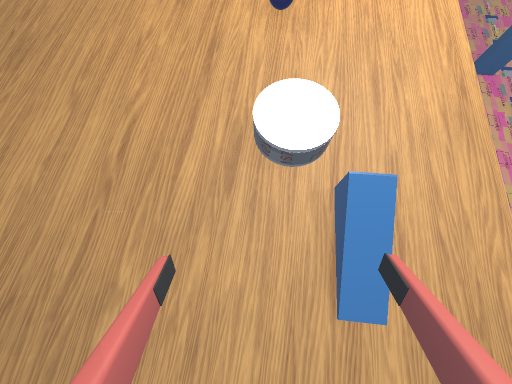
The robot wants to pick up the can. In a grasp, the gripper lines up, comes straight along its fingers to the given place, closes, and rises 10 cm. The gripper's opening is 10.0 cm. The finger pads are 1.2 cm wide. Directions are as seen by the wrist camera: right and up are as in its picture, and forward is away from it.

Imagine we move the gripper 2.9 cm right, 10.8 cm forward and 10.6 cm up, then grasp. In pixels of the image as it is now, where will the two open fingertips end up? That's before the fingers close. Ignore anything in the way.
(244, 119) and (346, 116)

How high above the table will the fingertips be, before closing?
3.3 cm

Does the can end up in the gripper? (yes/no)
yes
